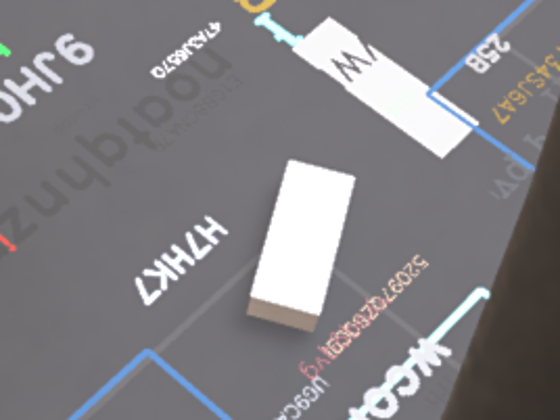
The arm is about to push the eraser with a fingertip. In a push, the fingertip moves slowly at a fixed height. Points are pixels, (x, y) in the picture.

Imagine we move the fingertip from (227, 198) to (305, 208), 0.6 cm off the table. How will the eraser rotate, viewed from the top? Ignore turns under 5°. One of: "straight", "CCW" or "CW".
CW
